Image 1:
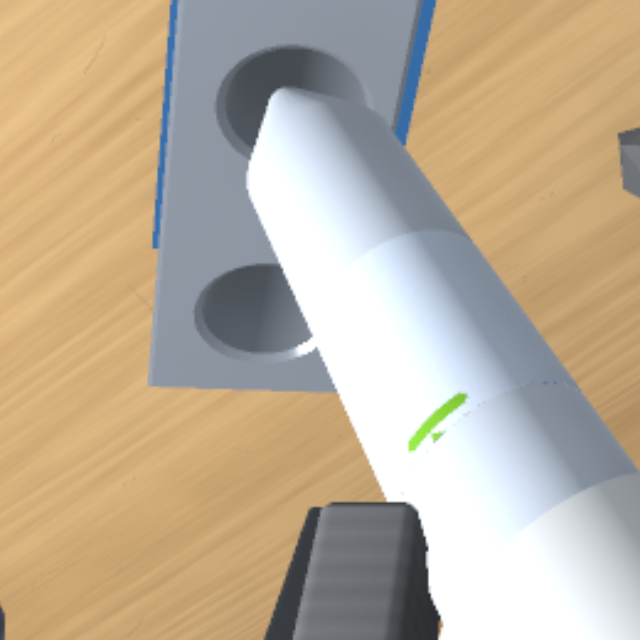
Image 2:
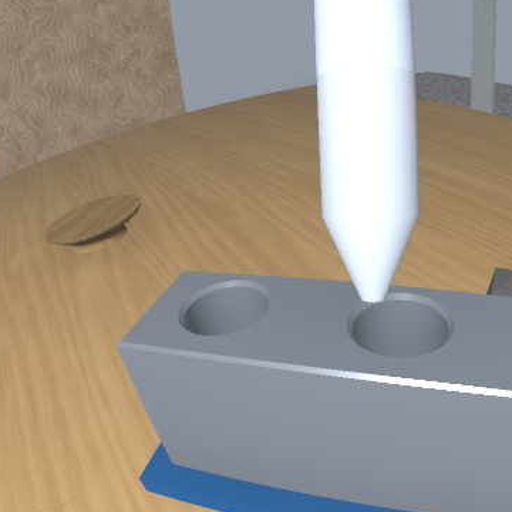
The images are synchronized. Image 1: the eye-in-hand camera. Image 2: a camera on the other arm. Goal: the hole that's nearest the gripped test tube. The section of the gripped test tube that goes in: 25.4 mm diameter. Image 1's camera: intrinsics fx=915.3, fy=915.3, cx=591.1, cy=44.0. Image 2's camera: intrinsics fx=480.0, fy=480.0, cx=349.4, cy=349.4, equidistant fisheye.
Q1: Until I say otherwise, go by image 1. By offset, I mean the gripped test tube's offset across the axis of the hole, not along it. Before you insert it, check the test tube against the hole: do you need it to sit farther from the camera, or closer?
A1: Farther

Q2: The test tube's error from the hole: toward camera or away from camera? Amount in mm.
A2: Toward camera, 7.2 mm.

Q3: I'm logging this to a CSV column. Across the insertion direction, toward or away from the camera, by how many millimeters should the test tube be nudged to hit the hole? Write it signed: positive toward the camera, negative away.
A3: -7.2

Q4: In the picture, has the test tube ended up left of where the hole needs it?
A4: Yes

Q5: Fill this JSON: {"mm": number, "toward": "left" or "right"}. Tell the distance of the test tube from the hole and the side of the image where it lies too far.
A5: {"mm": 2.2, "toward": "left"}

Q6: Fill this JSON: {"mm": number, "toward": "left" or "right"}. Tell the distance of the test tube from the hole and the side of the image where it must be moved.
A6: {"mm": 2.2, "toward": "right"}

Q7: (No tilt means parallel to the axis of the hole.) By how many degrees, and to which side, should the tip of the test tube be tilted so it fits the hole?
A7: 20° to the right

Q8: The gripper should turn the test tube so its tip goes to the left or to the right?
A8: So the tip goes to the right.
